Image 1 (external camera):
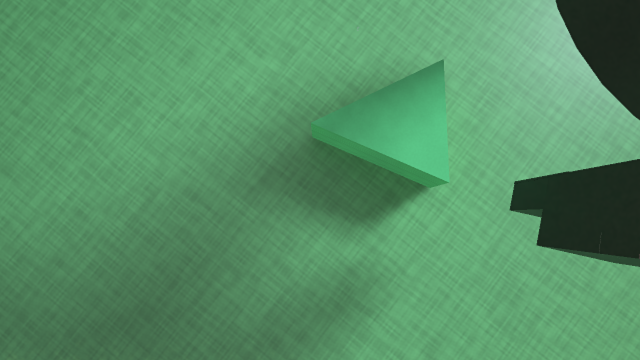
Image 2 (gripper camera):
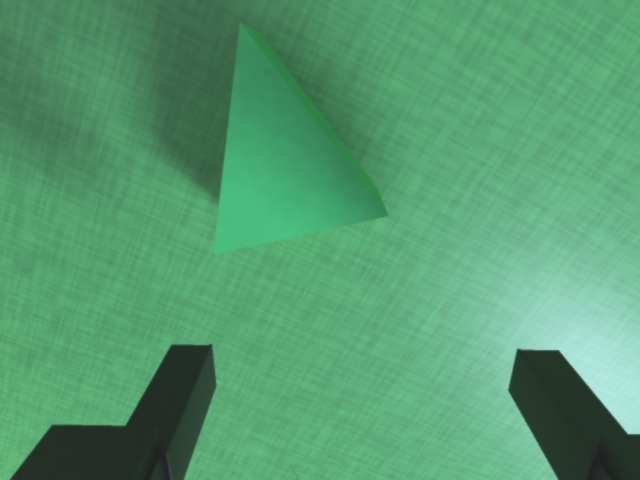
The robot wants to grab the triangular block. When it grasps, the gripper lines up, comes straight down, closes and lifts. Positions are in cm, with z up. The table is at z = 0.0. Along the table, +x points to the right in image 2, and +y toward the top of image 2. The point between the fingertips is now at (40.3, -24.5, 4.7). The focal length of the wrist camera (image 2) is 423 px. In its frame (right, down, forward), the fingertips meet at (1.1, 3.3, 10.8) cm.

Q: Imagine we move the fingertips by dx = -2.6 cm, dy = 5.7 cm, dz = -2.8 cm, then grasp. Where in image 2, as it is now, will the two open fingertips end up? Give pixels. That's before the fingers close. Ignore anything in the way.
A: (124, 124) and (407, 126)

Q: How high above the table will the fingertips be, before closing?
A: 1.9 cm

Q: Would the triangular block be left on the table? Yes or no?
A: No

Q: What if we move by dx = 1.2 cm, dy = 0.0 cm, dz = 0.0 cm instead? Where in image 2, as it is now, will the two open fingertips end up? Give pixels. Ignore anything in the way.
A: (262, 365) and (560, 370)

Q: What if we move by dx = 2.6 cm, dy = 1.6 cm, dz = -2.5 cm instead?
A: (317, 268) and (574, 271)

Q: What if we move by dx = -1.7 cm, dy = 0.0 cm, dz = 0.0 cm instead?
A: (147, 364) and (443, 369)

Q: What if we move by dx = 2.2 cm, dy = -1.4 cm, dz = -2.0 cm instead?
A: (303, 361) and (548, 365)
